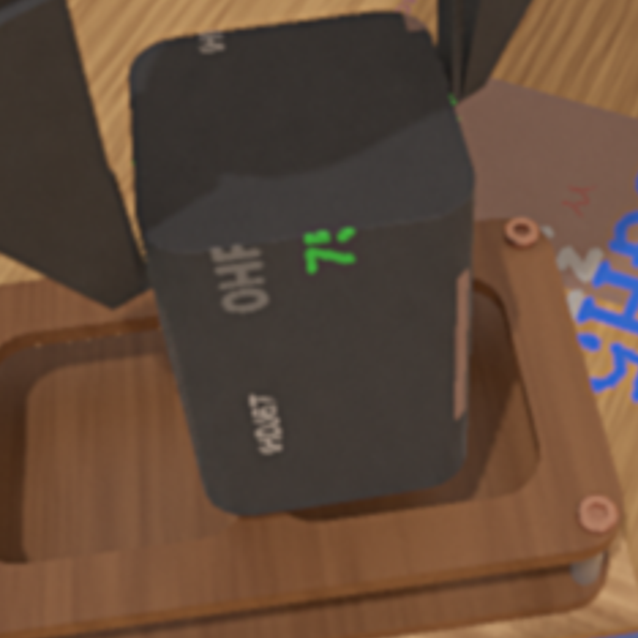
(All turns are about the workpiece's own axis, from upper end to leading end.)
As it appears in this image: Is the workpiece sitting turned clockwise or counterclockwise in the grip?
clockwise
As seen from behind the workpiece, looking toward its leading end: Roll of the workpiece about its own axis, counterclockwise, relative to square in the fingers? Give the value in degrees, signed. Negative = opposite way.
-26.9
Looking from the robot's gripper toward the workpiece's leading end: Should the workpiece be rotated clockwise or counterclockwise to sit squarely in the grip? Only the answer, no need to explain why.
counterclockwise
